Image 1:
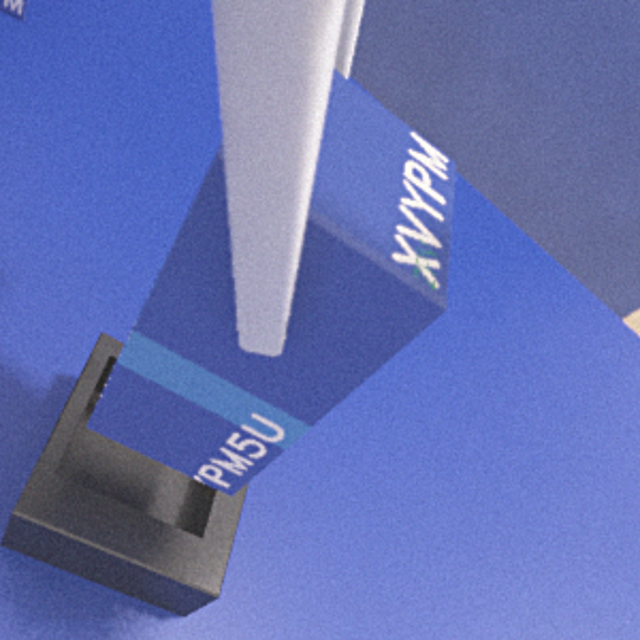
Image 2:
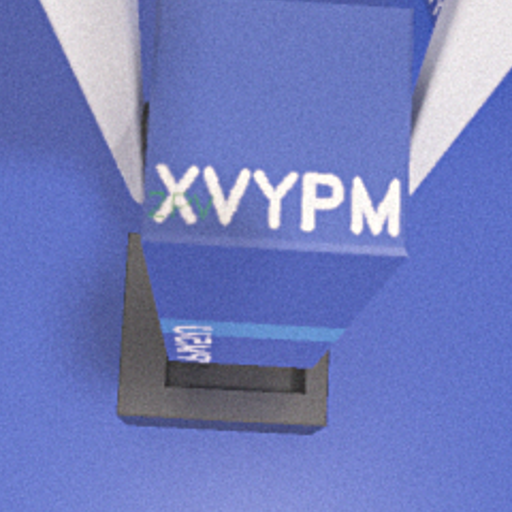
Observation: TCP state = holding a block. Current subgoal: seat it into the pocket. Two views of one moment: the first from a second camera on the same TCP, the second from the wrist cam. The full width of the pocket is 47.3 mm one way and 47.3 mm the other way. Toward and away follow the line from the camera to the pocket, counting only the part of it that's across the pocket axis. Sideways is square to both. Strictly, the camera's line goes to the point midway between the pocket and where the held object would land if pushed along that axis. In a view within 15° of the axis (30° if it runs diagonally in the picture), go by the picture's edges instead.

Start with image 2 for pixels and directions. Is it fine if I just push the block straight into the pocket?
Yes. It's lined up and straight, so push it straight in.
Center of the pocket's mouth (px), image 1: (155, 444)
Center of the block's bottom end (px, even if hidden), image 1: (182, 404)
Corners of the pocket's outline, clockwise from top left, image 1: (110, 354), (237, 420), (202, 538), (54, 473)
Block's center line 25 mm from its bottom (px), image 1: (220, 352)
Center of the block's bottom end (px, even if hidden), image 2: (243, 295)
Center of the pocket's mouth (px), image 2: (238, 321)
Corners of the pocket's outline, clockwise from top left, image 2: (172, 249), (310, 257), (305, 394), (164, 386)
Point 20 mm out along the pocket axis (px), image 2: (242, 301)
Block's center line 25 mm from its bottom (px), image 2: (251, 260)
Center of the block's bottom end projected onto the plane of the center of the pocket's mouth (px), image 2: (238, 320)
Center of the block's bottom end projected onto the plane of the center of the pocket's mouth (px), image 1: (154, 443)

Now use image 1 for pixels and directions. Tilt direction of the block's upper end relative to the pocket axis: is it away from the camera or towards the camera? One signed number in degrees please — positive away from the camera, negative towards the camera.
0

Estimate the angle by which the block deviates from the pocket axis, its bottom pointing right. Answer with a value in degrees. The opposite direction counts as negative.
0
